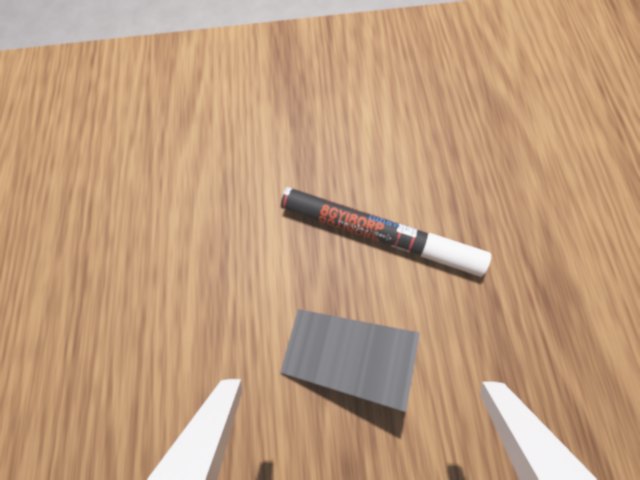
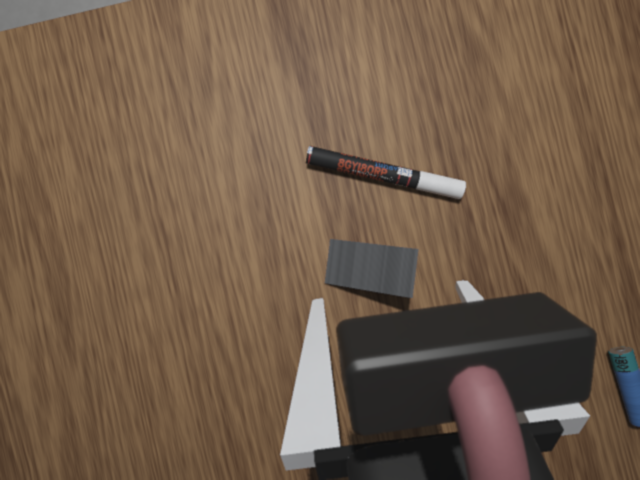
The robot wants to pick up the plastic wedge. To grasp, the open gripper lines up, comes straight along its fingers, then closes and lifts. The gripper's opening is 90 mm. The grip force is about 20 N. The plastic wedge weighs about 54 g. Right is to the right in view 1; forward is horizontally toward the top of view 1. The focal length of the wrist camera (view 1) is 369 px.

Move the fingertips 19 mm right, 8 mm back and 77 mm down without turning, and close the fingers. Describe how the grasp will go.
It slips out as the fingers close.
